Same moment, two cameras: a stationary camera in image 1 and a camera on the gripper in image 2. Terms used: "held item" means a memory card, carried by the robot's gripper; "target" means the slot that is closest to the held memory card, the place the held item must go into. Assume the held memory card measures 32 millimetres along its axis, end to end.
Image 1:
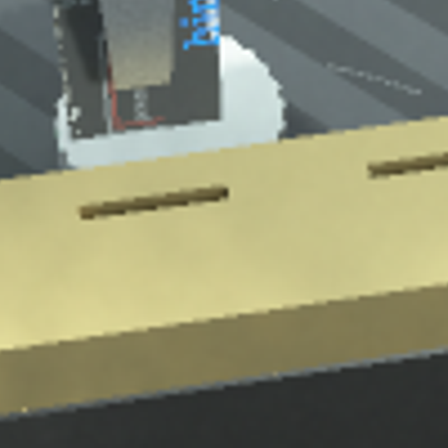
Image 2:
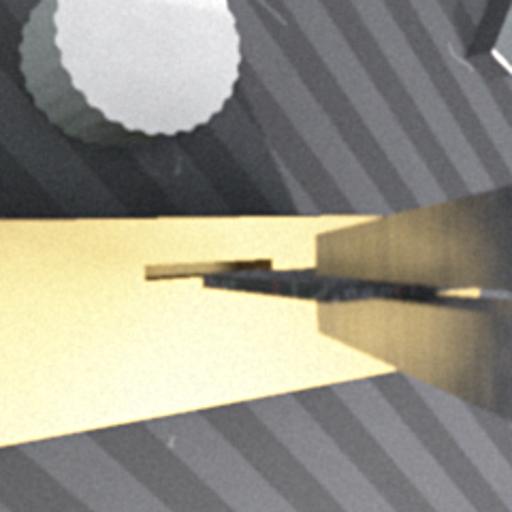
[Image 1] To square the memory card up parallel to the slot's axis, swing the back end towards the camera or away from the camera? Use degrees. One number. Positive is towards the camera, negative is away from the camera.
0

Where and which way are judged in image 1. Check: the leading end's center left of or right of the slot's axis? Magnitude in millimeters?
Left, 0.2 mm
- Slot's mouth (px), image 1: [153, 202]
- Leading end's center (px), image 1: [145, 125]
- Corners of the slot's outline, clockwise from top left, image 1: [78, 206], [226, 184], [229, 198], [80, 220]
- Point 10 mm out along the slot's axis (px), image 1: [150, 167]
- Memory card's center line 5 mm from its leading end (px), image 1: [144, 106]
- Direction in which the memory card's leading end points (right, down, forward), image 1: [0.02, 0.60, 0.80]
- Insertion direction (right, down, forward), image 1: [0.02, 0.60, 0.80]
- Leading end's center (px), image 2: [273, 276]
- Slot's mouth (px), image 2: [212, 269]
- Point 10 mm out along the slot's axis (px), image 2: [239, 271]
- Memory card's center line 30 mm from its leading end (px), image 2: [403, 285]
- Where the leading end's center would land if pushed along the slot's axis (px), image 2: [211, 270]
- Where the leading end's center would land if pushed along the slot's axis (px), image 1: [152, 204]
